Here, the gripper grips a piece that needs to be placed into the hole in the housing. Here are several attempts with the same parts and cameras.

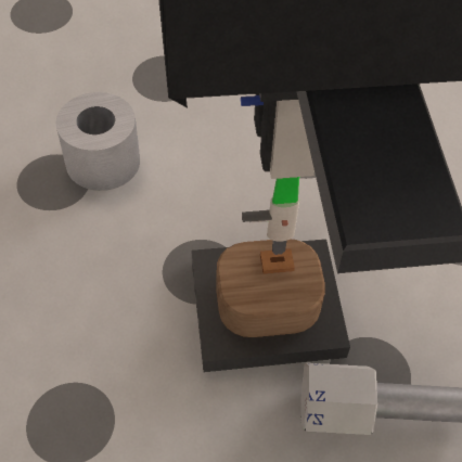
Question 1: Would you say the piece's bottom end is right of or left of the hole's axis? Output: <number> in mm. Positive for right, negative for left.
0
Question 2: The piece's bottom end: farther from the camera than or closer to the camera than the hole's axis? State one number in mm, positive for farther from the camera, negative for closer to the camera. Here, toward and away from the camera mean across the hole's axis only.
0
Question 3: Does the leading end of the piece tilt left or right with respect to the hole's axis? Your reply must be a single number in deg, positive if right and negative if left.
0
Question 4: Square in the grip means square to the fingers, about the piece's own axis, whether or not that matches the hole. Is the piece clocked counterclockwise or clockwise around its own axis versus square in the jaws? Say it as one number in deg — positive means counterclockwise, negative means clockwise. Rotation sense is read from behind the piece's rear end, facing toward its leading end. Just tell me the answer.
0
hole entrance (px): (277,259)
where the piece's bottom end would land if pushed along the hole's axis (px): (277,259)

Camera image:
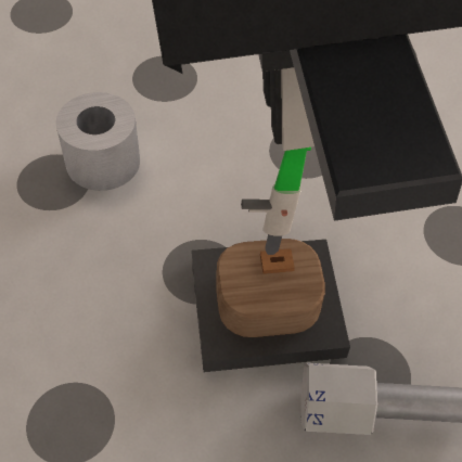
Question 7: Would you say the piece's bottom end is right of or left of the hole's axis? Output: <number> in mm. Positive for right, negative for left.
-2
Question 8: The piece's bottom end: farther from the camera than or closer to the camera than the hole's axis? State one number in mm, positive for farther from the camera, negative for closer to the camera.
-2
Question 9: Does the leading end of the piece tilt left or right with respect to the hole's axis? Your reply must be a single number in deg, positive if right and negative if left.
-5
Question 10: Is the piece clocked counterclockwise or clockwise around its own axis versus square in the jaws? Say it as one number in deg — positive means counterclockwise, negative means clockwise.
-2
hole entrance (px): (277,259)
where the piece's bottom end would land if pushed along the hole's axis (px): (269,264)
